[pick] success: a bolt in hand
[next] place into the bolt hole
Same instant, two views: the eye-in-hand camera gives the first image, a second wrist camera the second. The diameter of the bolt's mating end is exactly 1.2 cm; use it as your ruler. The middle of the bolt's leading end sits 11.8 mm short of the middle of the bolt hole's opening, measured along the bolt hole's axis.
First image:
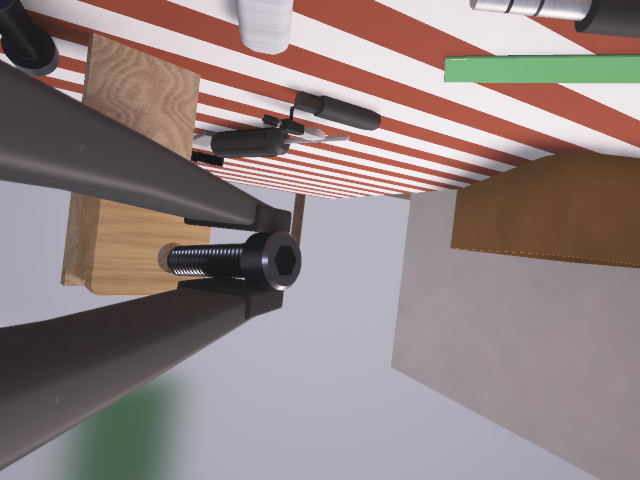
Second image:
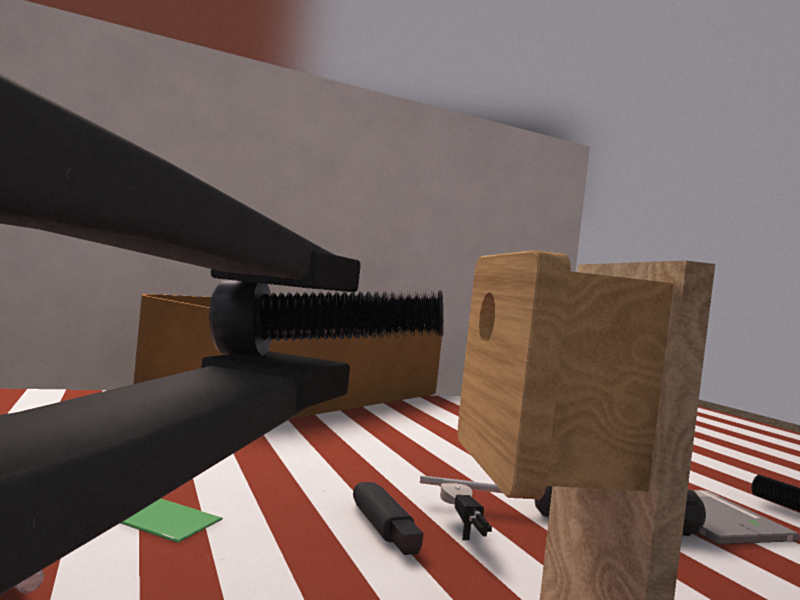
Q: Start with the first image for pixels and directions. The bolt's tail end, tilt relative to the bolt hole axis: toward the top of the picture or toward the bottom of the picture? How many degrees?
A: 9° up
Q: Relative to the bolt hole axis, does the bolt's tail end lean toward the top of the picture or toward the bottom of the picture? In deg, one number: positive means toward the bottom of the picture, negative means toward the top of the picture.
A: -9
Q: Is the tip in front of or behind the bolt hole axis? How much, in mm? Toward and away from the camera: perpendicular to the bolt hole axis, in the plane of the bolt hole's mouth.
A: 2.5 mm in front
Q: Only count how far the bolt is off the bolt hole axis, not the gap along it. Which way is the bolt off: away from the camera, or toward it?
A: toward
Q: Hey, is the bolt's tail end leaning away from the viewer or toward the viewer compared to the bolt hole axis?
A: Away
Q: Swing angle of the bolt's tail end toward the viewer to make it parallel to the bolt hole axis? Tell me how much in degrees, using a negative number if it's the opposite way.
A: 9
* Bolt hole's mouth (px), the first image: (172, 257)
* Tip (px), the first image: (179, 260)
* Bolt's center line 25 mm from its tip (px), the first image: (223, 260)
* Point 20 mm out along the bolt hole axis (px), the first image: (195, 263)
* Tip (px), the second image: (442, 313)
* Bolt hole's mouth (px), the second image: (486, 317)
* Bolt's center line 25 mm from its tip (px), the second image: (339, 315)
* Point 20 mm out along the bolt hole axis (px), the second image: (407, 309)
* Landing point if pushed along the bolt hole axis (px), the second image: (489, 318)
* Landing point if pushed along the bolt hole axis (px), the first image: (166, 257)
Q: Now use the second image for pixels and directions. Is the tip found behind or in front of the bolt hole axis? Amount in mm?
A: 2.6 mm in front
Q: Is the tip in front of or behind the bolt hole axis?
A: In front
